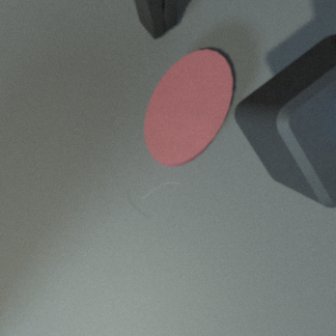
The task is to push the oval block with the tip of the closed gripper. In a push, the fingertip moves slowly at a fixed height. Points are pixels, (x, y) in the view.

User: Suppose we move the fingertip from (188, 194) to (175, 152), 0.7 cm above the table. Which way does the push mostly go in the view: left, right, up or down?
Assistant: up

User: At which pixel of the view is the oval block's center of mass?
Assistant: (188, 109)

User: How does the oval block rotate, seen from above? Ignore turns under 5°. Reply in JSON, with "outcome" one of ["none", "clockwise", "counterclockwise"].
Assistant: {"outcome": "clockwise"}
